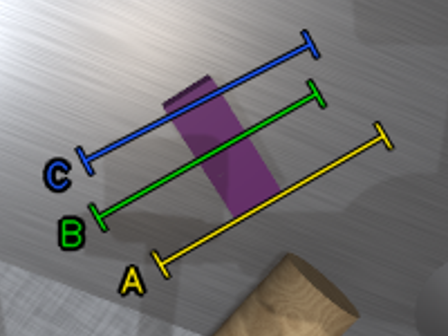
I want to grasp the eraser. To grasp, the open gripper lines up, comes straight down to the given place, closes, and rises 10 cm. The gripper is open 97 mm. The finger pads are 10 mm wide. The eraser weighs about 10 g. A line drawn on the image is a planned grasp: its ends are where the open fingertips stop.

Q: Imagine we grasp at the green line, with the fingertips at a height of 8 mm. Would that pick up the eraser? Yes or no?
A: No
